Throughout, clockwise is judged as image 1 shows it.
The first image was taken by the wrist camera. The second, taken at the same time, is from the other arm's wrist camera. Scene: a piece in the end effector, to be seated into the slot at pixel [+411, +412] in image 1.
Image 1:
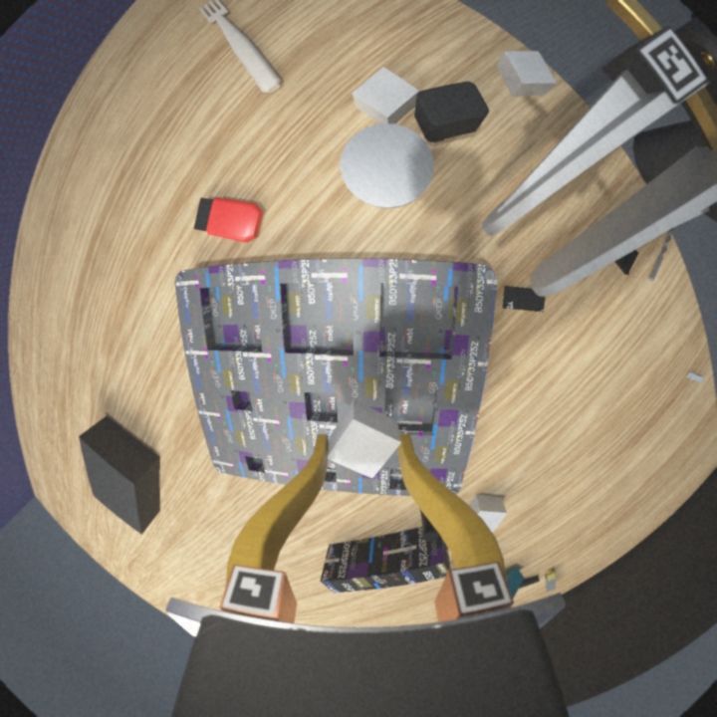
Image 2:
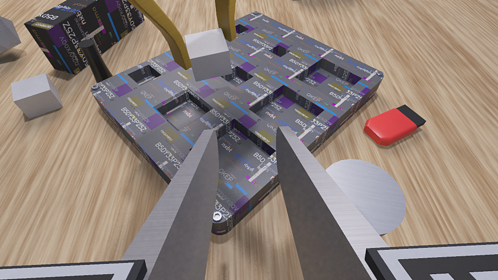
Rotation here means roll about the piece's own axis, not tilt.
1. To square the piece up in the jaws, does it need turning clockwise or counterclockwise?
counterclockwise

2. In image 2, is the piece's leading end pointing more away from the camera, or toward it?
away
